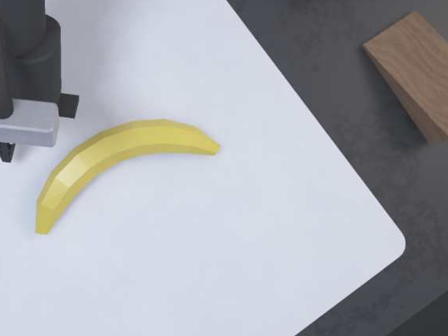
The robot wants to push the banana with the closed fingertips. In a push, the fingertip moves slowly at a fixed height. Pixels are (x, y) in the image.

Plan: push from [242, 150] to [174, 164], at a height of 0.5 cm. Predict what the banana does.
It slides along with almost no turn.
